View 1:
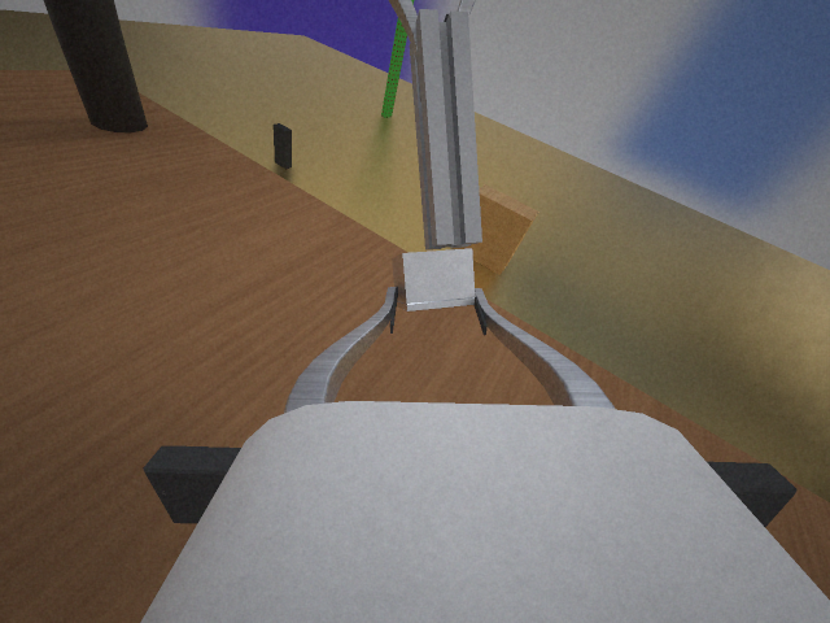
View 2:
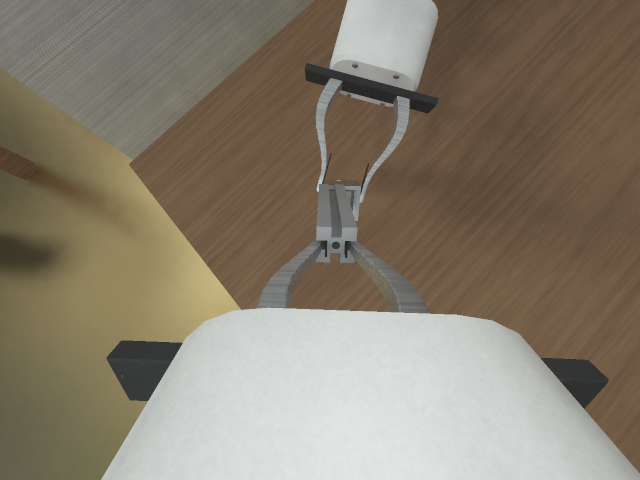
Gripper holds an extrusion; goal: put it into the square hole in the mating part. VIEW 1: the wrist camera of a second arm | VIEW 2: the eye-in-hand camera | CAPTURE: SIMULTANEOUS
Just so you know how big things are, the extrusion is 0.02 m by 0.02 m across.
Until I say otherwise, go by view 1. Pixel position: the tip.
x=452, y=246
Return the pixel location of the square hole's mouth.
x=428, y=253
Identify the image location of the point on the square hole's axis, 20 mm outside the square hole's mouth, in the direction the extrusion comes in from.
x=425, y=210
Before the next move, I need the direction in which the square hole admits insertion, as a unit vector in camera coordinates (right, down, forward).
[0.08, 0.99, 0.10]
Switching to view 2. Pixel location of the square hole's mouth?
x=341, y=203
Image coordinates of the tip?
x=330, y=196
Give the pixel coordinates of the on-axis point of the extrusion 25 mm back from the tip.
x=331, y=205
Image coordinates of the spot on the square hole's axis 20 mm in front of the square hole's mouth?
x=343, y=211
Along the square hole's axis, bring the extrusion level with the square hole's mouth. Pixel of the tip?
x=330, y=195
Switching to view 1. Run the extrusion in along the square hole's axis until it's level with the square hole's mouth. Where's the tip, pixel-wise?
x=452, y=251
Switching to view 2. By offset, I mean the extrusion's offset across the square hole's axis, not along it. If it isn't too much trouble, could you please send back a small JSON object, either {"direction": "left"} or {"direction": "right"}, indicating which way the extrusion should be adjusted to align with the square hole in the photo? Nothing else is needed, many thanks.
{"direction": "right"}
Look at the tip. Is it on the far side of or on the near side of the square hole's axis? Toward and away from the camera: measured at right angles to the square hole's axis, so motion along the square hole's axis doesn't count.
near side
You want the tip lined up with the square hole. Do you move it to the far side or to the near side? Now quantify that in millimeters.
far side, 9 mm
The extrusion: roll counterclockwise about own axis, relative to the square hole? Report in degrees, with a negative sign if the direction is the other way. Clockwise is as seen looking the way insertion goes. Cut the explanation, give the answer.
0.0
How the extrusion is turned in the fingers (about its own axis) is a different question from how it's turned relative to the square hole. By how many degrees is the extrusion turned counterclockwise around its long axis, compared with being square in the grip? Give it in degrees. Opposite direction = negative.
0.0
